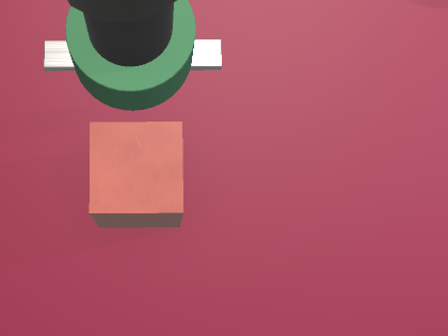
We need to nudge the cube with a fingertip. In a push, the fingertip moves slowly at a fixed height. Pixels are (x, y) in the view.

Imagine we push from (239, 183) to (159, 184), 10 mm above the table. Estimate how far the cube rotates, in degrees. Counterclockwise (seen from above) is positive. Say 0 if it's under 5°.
0
